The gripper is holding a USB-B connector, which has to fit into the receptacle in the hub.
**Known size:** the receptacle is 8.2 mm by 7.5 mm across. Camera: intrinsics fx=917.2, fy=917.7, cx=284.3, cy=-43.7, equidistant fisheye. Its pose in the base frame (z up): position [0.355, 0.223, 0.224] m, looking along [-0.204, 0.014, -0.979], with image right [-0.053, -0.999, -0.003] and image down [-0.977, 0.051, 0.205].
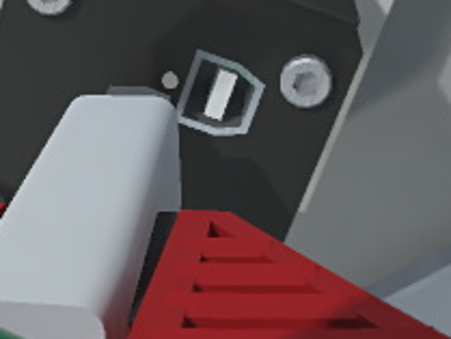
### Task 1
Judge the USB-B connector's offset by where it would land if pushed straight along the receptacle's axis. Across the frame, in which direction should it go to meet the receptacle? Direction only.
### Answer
right
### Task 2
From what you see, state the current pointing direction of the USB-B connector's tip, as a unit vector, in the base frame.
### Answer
[0.00, 0.00, -1.00]
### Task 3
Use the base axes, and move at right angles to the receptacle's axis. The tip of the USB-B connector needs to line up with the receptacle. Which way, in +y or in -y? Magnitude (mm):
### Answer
-y, 9.4 mm
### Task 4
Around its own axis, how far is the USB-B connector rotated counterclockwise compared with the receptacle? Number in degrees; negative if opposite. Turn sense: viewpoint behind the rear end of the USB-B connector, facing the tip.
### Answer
20
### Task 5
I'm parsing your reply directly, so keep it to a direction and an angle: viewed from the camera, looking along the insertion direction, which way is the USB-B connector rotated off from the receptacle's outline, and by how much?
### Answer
counterclockwise 20°
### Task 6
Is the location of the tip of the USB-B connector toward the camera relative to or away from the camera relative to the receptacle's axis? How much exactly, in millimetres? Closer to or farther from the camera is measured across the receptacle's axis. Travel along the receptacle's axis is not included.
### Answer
Away, 3.9 mm
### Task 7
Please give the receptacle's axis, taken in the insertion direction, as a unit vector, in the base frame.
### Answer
[0.00, 0.00, -1.00]
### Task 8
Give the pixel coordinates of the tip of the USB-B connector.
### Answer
(141, 116)
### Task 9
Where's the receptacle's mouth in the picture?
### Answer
(220, 97)
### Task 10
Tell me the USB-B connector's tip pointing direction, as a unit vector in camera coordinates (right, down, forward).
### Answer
[0.00, -0.21, 0.98]
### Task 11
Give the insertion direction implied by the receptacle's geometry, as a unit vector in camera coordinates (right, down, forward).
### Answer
[0.00, -0.20, 0.98]
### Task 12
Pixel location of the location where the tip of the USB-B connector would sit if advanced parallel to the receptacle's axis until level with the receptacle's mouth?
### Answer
(146, 104)
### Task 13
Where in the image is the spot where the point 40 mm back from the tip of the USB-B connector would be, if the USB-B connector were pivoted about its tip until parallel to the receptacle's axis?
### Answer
(71, 292)
